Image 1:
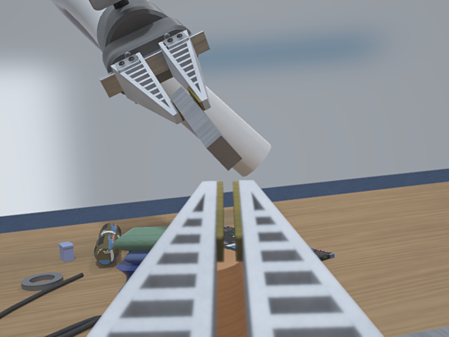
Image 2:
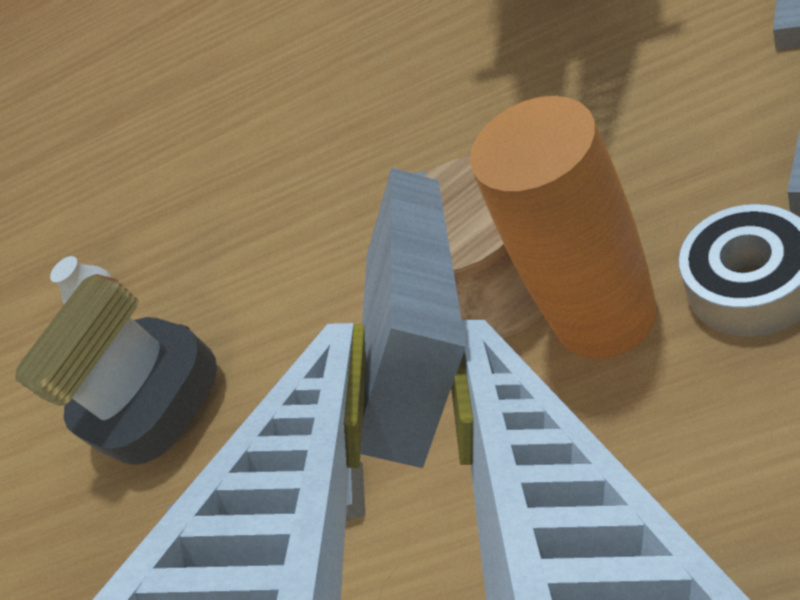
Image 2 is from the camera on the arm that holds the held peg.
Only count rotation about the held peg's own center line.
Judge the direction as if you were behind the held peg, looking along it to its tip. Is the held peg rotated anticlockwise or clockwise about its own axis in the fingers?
clockwise
